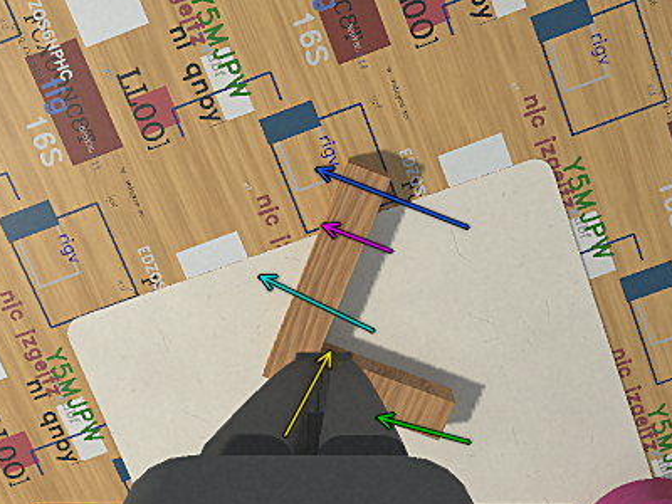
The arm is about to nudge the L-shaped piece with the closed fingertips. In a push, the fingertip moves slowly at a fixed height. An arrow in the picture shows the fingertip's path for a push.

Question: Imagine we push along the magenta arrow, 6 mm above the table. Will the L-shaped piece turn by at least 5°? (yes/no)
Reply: yes
